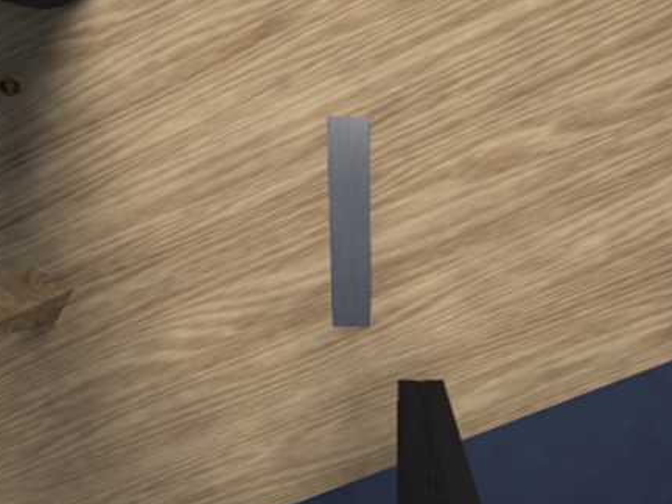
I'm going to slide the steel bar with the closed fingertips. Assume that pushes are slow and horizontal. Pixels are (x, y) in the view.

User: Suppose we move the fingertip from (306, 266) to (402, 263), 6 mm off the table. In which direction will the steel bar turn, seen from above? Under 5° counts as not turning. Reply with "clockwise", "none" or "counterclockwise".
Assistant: counterclockwise
